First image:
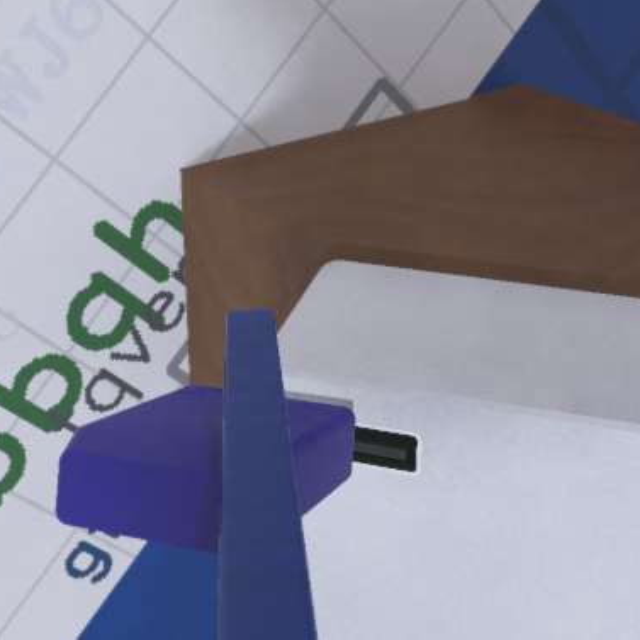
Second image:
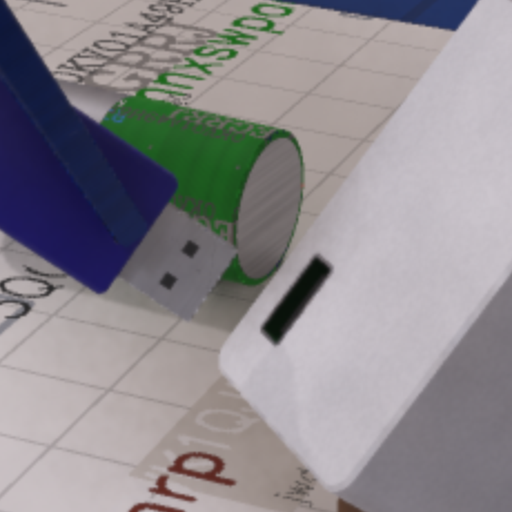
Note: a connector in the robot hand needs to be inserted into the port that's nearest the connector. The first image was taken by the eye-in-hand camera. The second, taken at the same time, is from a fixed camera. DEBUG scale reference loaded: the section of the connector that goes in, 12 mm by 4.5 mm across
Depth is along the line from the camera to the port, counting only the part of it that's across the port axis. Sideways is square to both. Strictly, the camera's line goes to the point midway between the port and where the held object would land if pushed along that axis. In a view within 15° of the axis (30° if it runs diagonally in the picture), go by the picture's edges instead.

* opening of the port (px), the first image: (364, 445)
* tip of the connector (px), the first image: (300, 412)
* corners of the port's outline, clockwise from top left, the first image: (313, 418), (417, 436), (416, 472), (313, 454)
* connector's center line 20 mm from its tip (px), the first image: (240, 446)
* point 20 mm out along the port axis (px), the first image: (317, 549)
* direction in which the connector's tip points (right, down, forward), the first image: [0.35, 0.02, 0.94]
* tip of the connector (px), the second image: (211, 284)
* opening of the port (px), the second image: (296, 299)
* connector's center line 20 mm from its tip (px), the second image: (90, 203)
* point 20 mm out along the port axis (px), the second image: (191, 231)
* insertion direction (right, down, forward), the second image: [0.66, 0.41, 0.62]
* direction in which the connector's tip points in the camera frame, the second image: [0.79, 0.53, 0.30]
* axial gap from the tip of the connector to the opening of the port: 7.3 mm
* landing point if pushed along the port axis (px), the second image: (249, 308)
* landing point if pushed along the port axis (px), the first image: (318, 380)
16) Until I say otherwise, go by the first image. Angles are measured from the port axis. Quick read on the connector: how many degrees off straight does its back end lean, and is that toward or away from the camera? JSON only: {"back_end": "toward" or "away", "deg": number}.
{"back_end": "toward", "deg": 20}
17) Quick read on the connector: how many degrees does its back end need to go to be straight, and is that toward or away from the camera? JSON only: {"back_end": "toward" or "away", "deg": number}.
{"back_end": "away", "deg": 20}
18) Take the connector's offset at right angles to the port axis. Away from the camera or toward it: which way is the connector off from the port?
toward
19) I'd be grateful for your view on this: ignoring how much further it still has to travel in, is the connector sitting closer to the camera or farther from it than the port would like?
closer
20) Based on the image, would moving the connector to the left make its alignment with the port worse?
Yes
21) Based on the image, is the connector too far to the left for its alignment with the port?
Yes
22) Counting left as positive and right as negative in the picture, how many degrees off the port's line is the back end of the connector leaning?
9°
